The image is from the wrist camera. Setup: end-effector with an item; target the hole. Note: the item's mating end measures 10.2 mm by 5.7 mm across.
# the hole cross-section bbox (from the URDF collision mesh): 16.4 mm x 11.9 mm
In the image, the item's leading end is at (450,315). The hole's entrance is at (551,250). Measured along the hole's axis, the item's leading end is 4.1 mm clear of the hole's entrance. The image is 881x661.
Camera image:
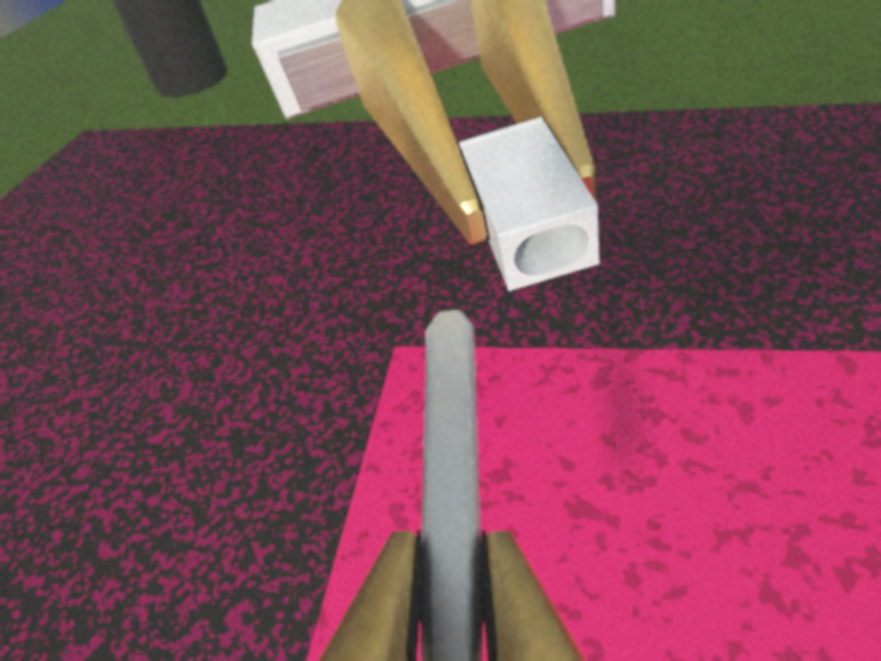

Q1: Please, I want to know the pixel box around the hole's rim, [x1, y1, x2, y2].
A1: [513, 224, 588, 275]
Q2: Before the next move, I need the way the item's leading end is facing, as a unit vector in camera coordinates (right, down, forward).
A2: [0.01, -0.80, 0.61]
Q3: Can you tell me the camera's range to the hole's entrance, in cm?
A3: 13.0 cm
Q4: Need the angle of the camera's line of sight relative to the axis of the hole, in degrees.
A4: 43.8 degrees
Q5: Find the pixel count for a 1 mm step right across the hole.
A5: 4.8
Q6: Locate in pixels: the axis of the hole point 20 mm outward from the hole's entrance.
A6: (584,316)
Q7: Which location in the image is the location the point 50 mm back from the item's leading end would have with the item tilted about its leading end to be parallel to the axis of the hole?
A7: (511,534)
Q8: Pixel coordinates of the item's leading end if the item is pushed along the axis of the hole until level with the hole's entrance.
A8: (446,302)
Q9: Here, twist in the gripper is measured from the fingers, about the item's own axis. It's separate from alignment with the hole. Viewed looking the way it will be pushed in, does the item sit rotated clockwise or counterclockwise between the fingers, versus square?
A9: counterclockwise
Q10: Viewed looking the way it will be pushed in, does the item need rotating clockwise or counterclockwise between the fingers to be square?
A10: clockwise
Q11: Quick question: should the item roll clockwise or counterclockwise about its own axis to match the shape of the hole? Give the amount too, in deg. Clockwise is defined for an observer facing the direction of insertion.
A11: counterclockwise, 0.5 degrees
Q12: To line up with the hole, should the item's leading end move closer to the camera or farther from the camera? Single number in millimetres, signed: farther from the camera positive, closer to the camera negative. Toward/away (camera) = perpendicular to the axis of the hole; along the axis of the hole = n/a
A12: -3.0
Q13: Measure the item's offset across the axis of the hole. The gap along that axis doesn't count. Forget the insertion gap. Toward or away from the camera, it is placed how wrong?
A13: Too far away from the camera
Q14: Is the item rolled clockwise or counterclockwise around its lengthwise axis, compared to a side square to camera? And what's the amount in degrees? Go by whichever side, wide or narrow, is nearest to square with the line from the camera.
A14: counterclockwise, 10.9 degrees
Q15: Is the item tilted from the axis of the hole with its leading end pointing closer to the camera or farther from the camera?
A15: closer
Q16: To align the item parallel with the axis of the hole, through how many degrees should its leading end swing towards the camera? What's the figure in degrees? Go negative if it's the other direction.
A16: -2.5
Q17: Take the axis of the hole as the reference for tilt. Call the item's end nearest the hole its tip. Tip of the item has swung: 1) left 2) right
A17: 2
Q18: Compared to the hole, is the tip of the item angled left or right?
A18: Right.
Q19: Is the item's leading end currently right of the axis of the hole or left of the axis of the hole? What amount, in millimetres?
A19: left, 25.0 mm
